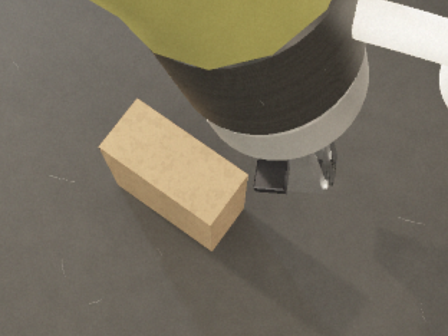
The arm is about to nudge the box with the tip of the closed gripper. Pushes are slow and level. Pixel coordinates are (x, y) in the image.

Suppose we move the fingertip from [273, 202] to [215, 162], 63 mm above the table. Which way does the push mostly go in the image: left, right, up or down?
left

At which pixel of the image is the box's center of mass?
[177, 180]

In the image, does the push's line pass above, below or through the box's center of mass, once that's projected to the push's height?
Above it

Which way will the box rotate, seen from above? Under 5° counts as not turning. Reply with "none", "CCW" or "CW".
CCW
